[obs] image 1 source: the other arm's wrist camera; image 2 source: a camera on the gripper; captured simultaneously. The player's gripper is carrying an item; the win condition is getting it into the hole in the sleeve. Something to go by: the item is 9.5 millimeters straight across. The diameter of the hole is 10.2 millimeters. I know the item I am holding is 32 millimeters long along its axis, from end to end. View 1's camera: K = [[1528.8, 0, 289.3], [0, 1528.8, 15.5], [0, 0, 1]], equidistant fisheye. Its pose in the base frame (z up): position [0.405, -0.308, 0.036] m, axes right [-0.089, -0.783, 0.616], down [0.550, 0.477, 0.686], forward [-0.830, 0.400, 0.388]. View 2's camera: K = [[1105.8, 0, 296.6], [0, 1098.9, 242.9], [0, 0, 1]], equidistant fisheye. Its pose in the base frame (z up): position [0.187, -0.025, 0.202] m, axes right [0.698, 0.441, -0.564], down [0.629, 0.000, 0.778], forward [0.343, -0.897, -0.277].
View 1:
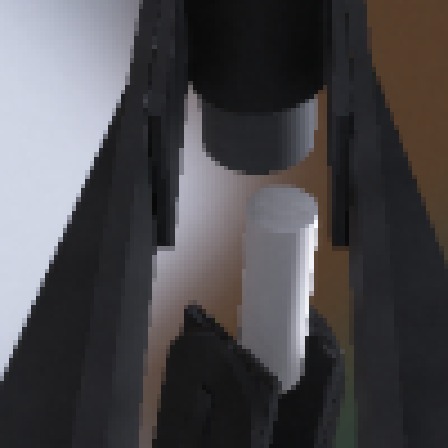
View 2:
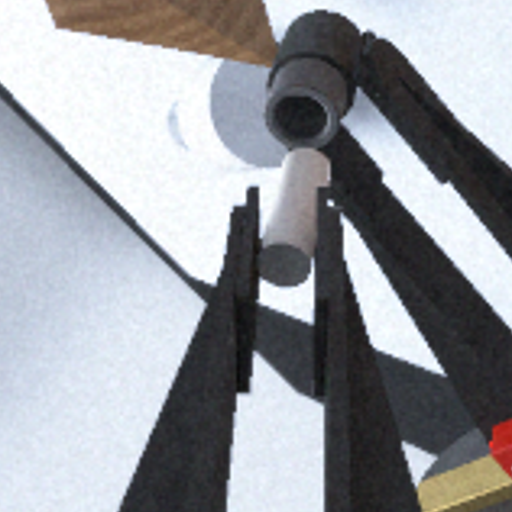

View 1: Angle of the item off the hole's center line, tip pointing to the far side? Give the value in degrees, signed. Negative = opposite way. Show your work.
Tip at (282, 208)
30 mm back along its center line: (270, 361)
If it were straight, that would be at (283, 364)
The difference has a component of 2.0 px to the far side
At about 4.96 px/mm, that's 2.0 / 4.96 = 0.4 mm
Its back end leans asin(0.4 / 30) = 1° that way, so its tip points to the near side
Answer: -1
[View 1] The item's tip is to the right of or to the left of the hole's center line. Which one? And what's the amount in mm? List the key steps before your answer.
Tip at (282, 208), hole at (258, 140)
Gap along the axis ≈ 5.8 mm
Pushed straight in, it lands at (282, 174)
Its miss has a component of 24.2 px right
Scale that way ≈ 7.57 px/mm
Offset = 24.2 / 7.57 = 3.2 mm
Answer: 3.2 mm right
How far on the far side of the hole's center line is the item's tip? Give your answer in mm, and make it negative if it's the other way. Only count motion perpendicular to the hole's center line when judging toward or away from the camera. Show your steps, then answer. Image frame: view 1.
View 1: tip at (282, 208), hole at (258, 140)
View 2: tip at (306, 169), hole at (300, 119)
Let g be the gap along the axis, d the offset away from view 1's camera, and s the offset to the right in view 1
s ≈ 3.2 mm
In view 1 it looks 9.1 mm out along the axis: 0.79 g - 0.62 d + 0.01 s = 9.1
In view 2 it looks 4.0 mm across the axis (right is positive): -0.81 d - 0.59 s = 4.0
Solving: g = 5.8 mm, d = -7.3 mm
Answer: -7.3
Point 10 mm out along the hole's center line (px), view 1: (259, 197)
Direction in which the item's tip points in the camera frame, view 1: [0.06, -0.82, -0.56]
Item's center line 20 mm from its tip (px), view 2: (292, 227)
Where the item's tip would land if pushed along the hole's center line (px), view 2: (311, 152)
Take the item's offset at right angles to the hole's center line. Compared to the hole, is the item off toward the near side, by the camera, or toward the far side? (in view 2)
Toward the far side, 6.9 mm.
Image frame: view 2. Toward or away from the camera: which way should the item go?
Toward the camera
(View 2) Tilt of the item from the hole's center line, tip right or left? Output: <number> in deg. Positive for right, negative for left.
-2
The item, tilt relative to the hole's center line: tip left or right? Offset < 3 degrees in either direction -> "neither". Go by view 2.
neither
